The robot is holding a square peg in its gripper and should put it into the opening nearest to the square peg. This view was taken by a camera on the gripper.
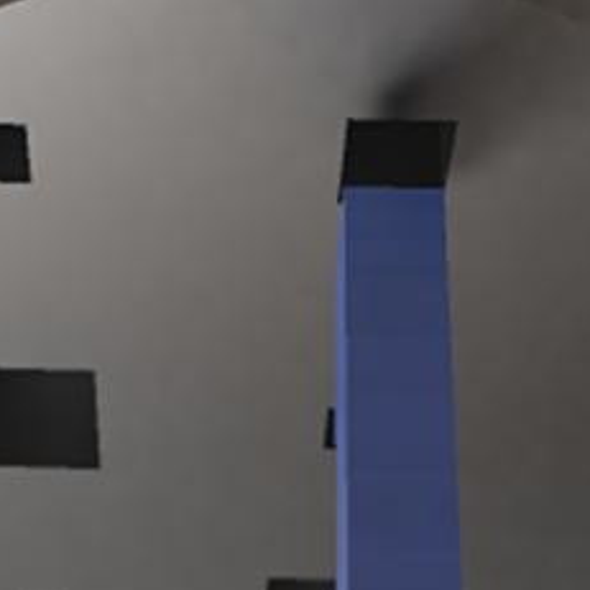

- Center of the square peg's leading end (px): (388, 228)
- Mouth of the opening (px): (395, 163)
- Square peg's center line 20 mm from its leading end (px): (393, 428)
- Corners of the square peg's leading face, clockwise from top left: (344, 187), (444, 189), (430, 267), (335, 265)
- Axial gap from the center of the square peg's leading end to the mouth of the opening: 7.0 mm
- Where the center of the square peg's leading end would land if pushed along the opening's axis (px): (387, 160)
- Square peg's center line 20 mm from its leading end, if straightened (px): (391, 438)
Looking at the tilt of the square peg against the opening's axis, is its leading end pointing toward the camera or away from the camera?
Away
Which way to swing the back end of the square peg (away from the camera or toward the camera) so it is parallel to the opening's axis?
Away
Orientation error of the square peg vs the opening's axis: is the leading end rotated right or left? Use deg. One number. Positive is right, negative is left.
0
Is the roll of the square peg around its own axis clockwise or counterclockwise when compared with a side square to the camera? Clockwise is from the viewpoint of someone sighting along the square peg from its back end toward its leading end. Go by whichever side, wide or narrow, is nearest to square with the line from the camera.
Clockwise
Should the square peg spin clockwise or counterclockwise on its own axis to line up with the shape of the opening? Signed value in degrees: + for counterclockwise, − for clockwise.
0
